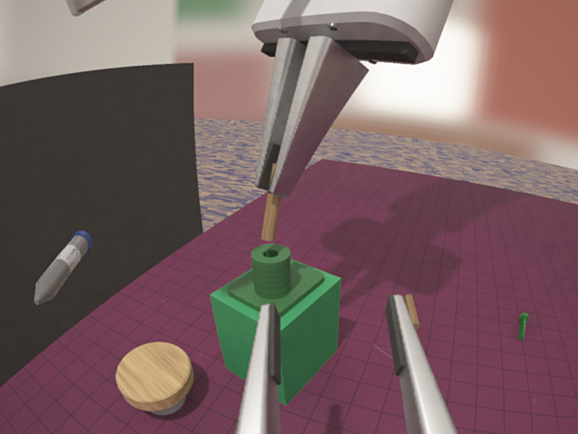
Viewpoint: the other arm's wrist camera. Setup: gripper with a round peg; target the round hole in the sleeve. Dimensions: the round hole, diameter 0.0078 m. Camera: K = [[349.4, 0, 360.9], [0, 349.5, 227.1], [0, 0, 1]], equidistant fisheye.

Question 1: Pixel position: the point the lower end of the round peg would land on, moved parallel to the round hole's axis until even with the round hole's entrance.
(268,254)
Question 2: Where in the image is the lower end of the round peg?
(267,239)
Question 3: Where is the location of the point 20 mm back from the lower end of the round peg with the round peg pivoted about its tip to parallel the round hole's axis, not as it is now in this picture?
(266,200)
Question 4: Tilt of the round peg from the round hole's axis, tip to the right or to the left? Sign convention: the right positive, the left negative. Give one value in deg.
-10.5
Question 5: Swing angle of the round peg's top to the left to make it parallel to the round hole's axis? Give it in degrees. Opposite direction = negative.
+10.5
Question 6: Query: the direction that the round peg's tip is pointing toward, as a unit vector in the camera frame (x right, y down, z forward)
[-0.21, 0.96, 0.20]
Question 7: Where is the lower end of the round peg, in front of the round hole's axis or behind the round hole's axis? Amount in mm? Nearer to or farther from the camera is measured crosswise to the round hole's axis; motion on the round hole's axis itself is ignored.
in front, 1 mm
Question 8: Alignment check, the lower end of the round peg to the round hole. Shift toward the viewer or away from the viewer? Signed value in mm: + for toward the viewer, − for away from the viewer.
-1
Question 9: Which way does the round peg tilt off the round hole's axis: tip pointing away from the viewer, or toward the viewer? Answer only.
toward
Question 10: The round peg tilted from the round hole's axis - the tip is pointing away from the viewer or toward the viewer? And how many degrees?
toward, 10.6 degrees
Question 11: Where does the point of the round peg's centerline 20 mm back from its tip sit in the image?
(274,199)
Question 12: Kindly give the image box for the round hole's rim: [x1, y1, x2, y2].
[263, 249, 278, 256]
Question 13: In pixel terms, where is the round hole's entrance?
(270,252)
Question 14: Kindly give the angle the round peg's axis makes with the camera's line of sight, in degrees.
73.7 degrees
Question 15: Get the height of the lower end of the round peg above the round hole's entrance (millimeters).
8 mm
